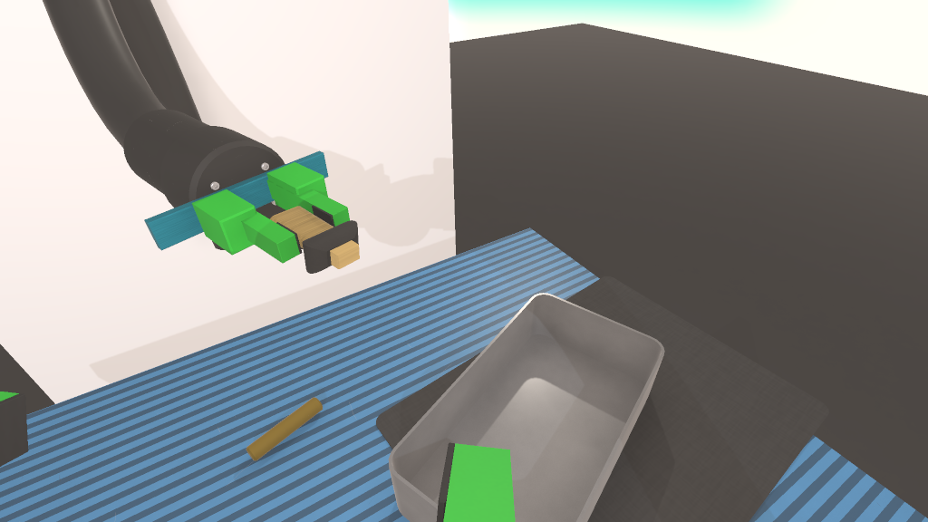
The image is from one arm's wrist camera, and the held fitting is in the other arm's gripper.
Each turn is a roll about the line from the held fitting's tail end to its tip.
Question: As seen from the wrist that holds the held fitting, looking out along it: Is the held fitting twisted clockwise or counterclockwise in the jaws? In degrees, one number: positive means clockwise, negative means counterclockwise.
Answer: -4
